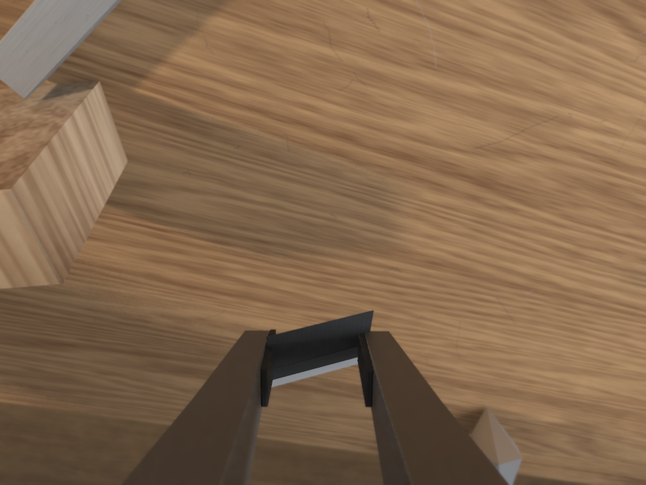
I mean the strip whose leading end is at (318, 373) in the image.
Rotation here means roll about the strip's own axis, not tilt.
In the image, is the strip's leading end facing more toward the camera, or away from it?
away
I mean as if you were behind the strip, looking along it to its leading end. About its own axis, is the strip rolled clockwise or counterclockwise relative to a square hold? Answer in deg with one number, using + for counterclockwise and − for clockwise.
17
